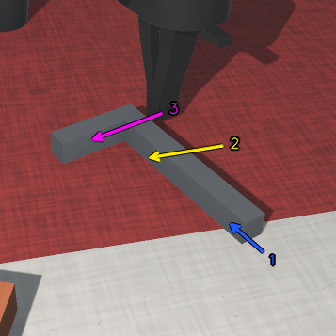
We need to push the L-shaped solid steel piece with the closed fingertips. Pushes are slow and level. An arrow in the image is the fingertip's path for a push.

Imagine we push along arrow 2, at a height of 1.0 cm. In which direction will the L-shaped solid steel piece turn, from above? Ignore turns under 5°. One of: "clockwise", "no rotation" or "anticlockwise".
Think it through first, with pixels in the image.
The push goes from (222, 145) to (150, 157).
In the image, it goes mostly left.
The center of mass is at (155, 159).
The push's line passes through the center of mass.
Pushing left, through the center of mass, slides it with almost no turn.
Answer: no rotation
